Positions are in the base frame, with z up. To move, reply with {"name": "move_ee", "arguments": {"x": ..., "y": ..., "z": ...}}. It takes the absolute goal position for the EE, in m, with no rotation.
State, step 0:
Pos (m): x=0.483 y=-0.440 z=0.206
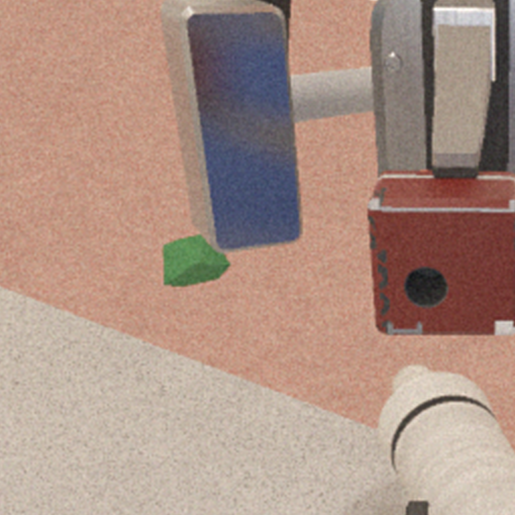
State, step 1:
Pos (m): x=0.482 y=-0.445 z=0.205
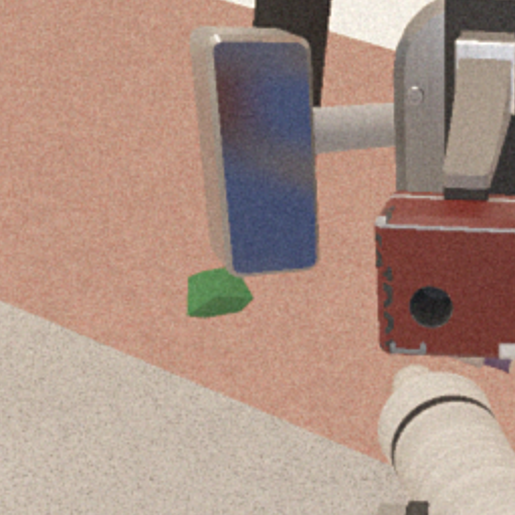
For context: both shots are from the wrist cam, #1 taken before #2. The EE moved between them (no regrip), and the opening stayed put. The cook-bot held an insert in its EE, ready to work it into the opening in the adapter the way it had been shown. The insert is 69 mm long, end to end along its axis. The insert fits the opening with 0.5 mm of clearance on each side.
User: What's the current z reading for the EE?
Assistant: 0.205 m

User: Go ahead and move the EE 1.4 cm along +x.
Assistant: {"name": "move_ee", "arguments": {"x": 0.496, "y": -0.445, "z": 0.205}}

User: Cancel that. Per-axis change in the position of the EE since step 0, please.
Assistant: x=-0.001 y=-0.005 z=-0.001
